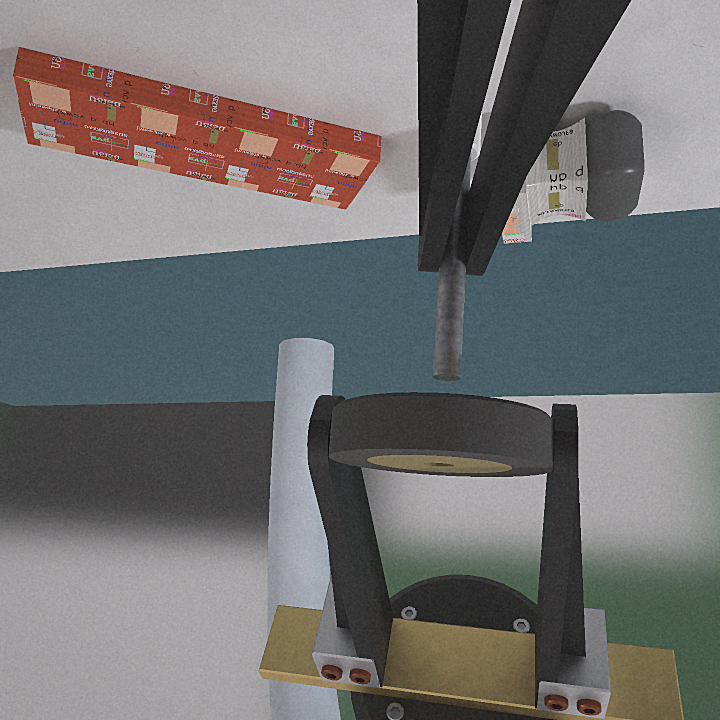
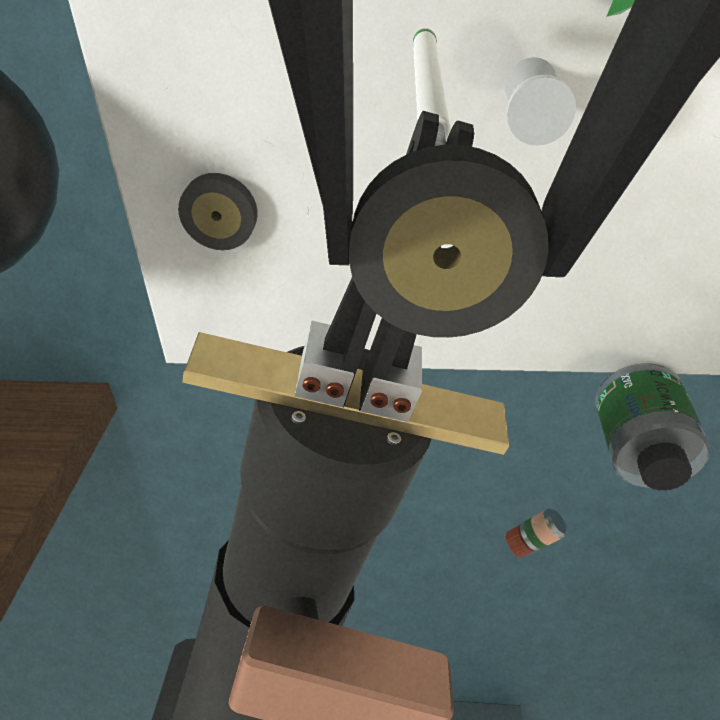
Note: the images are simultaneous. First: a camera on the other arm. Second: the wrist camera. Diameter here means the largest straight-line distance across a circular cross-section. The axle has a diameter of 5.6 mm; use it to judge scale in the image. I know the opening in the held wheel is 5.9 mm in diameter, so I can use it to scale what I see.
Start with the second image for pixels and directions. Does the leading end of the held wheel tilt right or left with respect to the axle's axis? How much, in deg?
right, 1°
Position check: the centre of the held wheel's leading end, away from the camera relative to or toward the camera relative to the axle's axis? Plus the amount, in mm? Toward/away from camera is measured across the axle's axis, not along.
away, 2.9 mm
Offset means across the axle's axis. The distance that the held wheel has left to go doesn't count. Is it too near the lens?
No
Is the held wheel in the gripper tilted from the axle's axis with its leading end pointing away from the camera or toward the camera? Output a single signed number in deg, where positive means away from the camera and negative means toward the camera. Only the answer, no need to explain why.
1
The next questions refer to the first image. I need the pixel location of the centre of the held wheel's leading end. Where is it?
(440, 414)
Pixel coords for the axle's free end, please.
(446, 377)
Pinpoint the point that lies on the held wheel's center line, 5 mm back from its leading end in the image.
(439, 440)
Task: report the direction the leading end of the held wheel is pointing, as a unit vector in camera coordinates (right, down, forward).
[0.07, -0.97, 0.24]
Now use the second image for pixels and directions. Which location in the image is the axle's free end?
(443, 207)
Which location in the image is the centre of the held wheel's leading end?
(445, 236)
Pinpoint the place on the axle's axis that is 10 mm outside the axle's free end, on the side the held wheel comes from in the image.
(445, 228)
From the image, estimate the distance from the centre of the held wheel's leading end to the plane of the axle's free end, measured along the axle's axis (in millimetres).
8.2 mm
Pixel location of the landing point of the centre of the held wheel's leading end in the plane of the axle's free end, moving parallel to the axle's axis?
(443, 219)
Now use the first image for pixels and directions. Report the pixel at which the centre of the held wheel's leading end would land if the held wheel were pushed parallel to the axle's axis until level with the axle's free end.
(443, 373)
